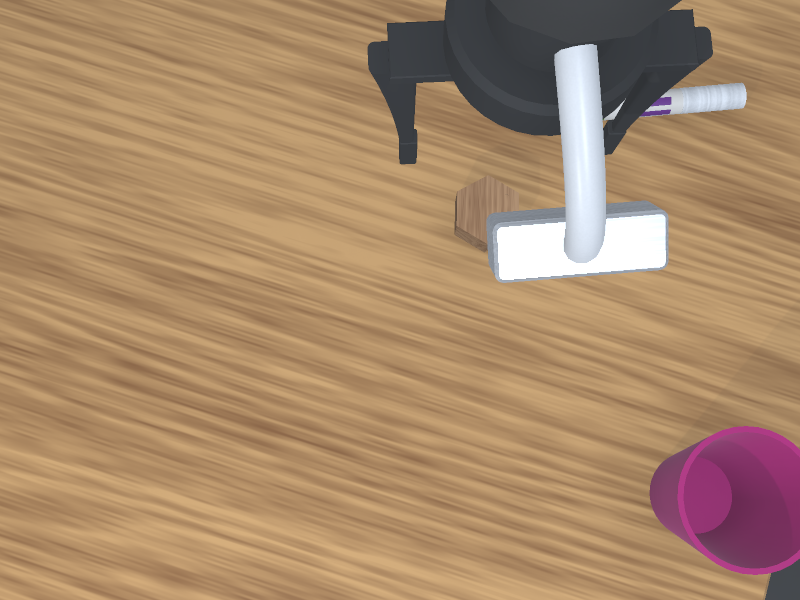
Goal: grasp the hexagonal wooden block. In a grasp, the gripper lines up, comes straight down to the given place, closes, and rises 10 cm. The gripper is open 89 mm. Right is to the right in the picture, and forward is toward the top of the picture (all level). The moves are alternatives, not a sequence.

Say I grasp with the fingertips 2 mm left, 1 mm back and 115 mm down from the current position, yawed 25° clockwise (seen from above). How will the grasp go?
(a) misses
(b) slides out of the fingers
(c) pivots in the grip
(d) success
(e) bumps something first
d

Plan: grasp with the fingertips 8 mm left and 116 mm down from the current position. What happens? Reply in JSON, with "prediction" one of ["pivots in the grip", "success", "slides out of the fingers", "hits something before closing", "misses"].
{"prediction": "success"}

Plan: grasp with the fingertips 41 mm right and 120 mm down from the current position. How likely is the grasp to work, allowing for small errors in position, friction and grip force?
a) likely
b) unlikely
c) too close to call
b

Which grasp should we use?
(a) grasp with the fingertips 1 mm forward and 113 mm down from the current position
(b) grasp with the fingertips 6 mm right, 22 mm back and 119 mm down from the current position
(a)

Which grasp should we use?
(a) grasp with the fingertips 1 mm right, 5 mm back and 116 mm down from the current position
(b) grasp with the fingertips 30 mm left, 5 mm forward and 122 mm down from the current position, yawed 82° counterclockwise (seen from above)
(a)

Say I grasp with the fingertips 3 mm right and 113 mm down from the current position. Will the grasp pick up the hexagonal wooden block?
Yes

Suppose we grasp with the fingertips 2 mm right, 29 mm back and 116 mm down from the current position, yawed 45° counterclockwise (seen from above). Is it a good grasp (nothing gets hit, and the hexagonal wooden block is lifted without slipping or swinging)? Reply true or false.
false

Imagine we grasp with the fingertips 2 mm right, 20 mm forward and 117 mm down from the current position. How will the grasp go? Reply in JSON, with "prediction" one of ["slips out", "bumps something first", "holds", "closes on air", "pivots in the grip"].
{"prediction": "slips out"}

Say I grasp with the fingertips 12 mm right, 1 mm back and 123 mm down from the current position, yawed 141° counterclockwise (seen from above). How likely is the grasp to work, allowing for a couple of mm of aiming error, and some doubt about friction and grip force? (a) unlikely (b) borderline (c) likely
b

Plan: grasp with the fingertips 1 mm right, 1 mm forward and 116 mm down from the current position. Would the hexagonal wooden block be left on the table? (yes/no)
no

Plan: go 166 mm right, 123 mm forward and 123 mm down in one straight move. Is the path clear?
Yes.
